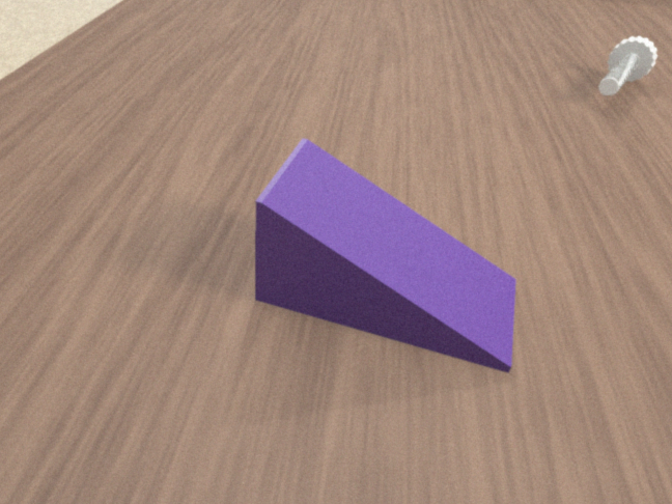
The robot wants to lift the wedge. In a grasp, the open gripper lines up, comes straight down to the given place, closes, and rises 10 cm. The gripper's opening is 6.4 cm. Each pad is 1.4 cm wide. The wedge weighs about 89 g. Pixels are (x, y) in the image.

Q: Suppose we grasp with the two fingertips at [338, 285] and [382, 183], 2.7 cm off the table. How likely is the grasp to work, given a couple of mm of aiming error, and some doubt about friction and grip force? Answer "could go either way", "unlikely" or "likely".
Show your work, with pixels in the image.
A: Way in: clear.
The fingers overlap it by 0.6 cm from their tips.
Width at the pads: 4.5 cm
Once gripped, the pads press on it head-on.
Weight: about 89 g
Center of mass: [360, 253], 0.1 cm horizontally from the middle of where it's gripped
The pads can hold that.
Answer: likely
